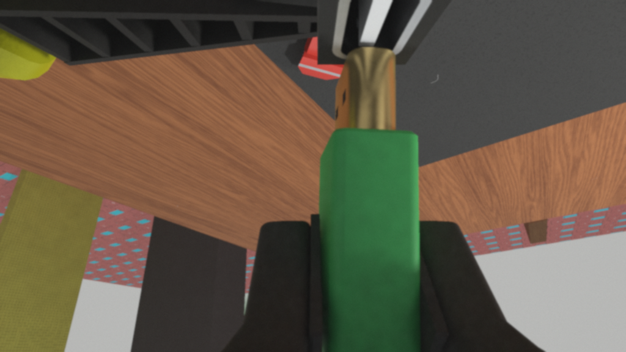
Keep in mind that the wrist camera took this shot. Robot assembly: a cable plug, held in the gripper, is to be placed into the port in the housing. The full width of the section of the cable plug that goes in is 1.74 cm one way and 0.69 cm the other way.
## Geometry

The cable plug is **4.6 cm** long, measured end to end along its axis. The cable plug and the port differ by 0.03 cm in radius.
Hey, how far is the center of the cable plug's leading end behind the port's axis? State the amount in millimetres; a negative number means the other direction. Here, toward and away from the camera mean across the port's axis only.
13.2
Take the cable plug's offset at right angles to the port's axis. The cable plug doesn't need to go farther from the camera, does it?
No, it doesn't.
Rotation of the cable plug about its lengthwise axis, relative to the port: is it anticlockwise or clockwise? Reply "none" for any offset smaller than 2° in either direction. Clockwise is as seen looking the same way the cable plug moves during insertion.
Clockwise
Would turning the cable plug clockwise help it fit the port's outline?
No.
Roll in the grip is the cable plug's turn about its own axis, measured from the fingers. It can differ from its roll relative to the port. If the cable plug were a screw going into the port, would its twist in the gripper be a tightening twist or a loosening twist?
It would be a tightening twist of 4 degrees.
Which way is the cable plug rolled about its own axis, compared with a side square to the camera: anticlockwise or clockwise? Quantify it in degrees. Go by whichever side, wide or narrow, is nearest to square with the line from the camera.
12° clockwise
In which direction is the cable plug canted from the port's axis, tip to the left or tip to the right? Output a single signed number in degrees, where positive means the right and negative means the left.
1
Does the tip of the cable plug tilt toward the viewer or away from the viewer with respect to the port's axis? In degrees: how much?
6° away
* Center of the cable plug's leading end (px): (362, 73)
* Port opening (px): (374, 29)
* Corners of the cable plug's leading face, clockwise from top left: (350, 44), (400, 47), (370, 94), (333, 92)
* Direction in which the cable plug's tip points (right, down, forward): [0.03, -0.99, 0.14]
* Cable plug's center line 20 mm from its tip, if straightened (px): (363, 199)
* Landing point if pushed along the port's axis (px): (362, 67)
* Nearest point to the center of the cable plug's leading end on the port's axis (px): (374, 36)
